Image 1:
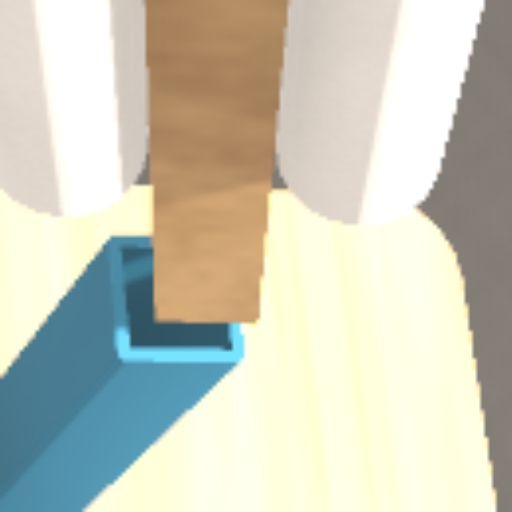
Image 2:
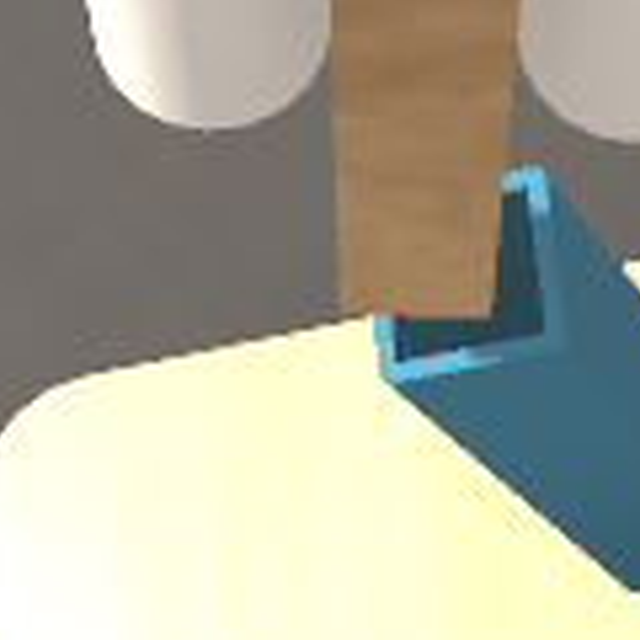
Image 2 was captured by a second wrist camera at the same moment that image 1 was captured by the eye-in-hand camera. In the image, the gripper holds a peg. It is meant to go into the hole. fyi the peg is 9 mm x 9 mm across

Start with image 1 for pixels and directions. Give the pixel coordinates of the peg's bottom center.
(208, 274)
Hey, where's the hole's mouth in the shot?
(176, 298)
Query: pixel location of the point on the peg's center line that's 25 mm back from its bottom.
(211, 158)
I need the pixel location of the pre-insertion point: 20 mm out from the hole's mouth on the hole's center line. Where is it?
(254, 212)
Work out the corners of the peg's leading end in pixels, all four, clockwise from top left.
(158, 225), (260, 228), (258, 324), (155, 321)
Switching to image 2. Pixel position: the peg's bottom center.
(417, 245)
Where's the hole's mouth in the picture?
(461, 274)
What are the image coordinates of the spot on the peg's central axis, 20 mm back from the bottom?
(421, 117)
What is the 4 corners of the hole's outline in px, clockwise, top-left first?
(380, 218), (527, 186), (545, 333), (395, 363)
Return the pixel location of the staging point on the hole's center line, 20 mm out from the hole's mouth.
(356, 167)
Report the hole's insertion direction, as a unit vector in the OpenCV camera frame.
[0.33, 0.30, 0.89]
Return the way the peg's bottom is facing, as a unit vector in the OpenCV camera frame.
[0.01, 0.34, 0.94]
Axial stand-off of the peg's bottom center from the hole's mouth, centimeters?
0.6 cm
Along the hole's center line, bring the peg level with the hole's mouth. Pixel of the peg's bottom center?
(448, 276)
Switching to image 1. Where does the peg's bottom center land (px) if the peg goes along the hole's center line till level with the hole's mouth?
(185, 299)
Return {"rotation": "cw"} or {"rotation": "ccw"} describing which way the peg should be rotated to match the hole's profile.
{"rotation": "ccw"}
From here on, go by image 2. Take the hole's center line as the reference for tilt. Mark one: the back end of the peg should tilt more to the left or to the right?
left
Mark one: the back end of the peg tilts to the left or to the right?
right
